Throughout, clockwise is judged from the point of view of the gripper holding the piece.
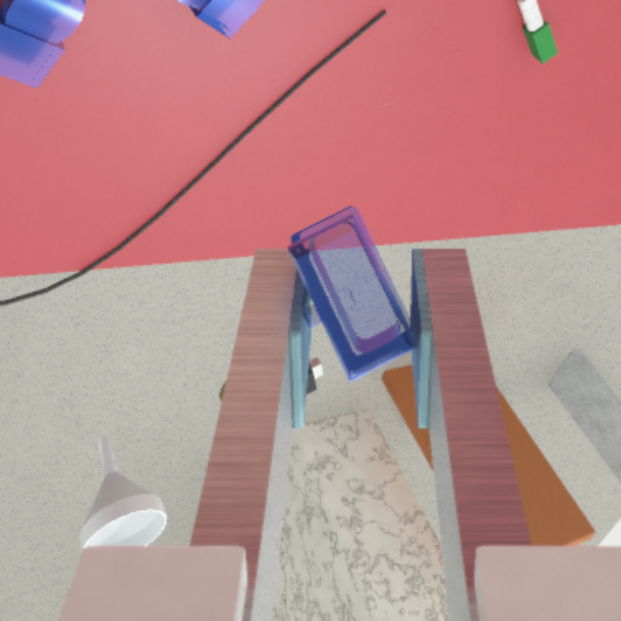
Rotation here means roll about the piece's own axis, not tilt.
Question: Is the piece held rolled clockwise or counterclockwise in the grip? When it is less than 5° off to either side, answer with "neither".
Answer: Counterclockwise
